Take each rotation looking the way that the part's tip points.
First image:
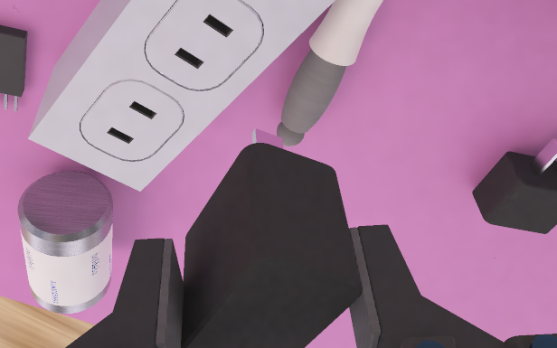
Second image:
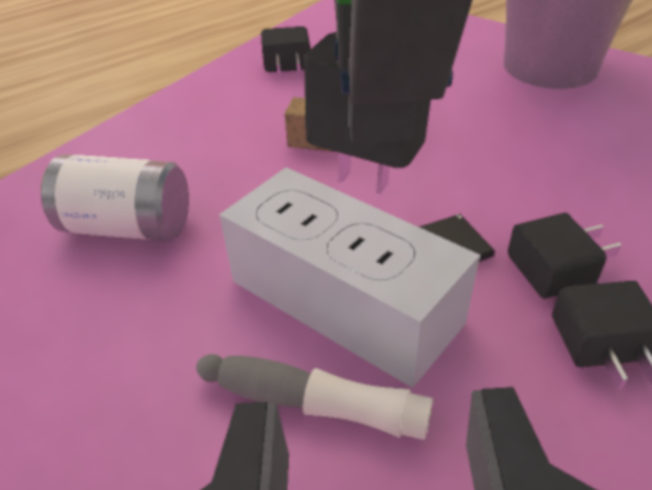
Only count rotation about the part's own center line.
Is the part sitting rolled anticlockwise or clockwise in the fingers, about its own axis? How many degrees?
clockwise, 30 deg
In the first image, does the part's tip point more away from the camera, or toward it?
away
